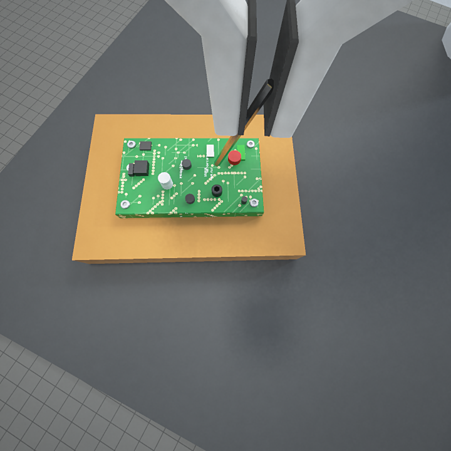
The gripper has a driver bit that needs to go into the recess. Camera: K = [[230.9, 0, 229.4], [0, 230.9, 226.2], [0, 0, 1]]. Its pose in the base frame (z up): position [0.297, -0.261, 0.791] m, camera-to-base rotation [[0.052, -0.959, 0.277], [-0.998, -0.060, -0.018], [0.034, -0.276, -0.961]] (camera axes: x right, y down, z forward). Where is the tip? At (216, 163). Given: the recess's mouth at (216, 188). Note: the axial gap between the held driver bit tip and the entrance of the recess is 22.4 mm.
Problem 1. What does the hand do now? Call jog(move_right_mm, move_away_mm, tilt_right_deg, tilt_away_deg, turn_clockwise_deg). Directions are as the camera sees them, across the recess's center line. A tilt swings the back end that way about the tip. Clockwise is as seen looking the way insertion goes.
jog(-0.5, -2.1, -18, 6, -3)

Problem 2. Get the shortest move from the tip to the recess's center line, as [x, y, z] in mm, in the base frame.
[-2.1, 0.3, 0.0]

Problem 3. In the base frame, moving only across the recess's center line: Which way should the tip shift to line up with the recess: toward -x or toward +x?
-x

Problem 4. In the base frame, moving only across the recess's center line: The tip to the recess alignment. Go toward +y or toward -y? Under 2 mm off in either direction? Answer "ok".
ok

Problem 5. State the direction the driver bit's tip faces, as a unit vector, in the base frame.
[0.07, 0.31, -0.95]

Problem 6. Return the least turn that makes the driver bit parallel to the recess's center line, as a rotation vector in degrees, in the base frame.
[-18, 4, 0]
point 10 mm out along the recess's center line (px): (216, 180)
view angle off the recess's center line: 25°
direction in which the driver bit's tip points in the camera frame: [-0.34, 0.18, 0.92]
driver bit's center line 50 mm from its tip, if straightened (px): (212, 59)
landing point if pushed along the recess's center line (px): (217, 185)
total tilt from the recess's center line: 19°
